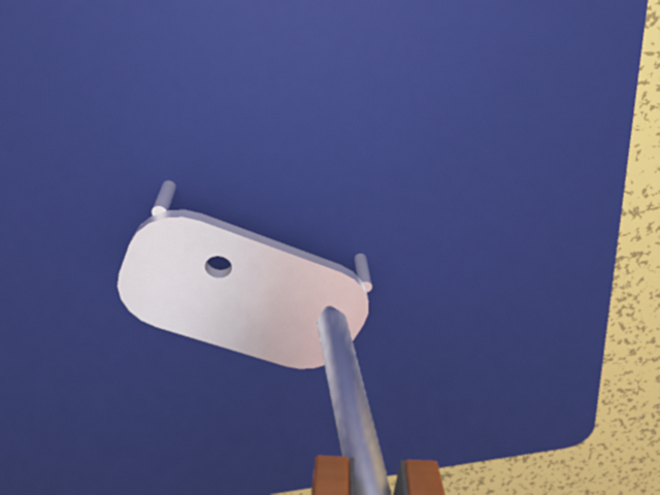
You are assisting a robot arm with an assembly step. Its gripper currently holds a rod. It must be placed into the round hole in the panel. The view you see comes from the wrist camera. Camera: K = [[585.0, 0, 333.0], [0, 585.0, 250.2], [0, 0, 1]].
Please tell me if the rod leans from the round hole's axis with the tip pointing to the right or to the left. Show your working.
Tip at (328, 309)
50 mm back along its center line: (364, 467)
If it were straight, that would be at (341, 461)
The difference has a component of 24.5 px to the right
At about 4.7 px/mm, that's 24.5 / 4.7 = 5.2 mm
Its back end leans asin(5.2 / 50) = 6° that way, so its tip points to the left
Answer: left

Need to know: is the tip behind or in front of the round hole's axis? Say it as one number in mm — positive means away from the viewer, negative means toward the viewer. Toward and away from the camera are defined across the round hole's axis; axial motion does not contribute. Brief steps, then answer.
Tip at (328, 309), round hole at (218, 267)
Gap along the axis ≈ 44.9 mm
Pushed straight in, it lands at (322, 226)
Its miss has a component of 46.1 px toward the viewer
Scale that way ≈ 2.4 px/mm
Offset = 46.1 / 2.4 = 19.2 mm
Answer: -19.2

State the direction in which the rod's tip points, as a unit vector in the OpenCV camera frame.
[-0.16, -0.59, 0.79]

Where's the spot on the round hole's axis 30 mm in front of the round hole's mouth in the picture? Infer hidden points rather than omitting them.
(208, 322)

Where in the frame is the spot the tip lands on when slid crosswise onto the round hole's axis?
(202, 355)

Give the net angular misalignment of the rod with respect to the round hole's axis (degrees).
7
